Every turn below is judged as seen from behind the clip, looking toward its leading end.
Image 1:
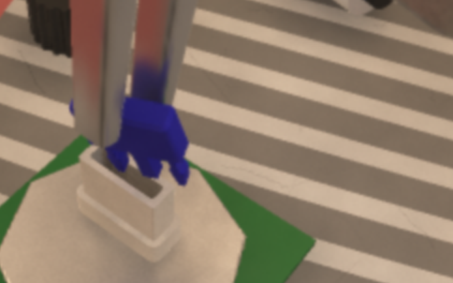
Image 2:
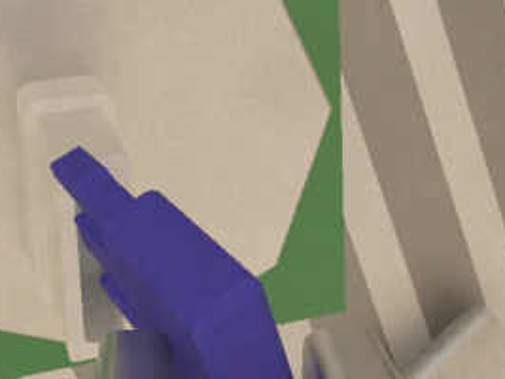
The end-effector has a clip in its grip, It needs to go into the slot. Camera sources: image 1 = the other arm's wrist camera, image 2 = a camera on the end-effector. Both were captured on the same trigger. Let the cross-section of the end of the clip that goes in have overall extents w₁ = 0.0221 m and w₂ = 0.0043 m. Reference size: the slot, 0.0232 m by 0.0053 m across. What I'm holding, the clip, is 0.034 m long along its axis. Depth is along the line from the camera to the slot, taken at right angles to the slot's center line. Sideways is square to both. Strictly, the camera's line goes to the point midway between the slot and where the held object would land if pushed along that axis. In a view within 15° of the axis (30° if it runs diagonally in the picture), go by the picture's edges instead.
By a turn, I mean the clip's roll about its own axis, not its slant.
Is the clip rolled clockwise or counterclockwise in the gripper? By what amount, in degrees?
Counterclockwise, 21 degrees
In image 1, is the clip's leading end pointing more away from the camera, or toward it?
Away
